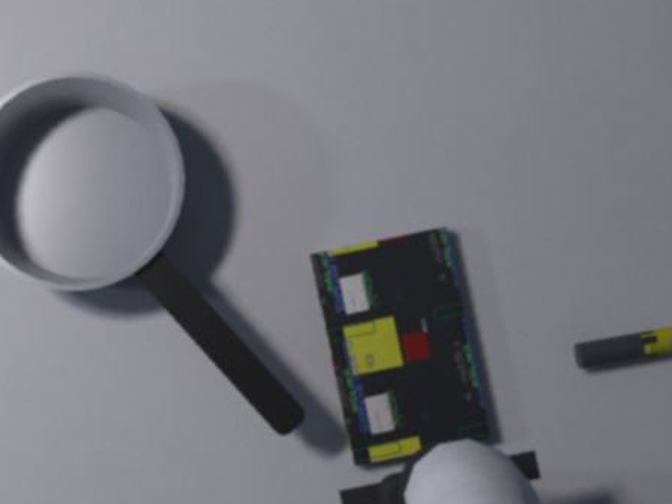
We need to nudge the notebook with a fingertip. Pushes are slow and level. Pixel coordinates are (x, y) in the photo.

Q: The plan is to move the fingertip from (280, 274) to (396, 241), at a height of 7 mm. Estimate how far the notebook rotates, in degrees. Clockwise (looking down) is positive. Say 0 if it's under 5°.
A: 33
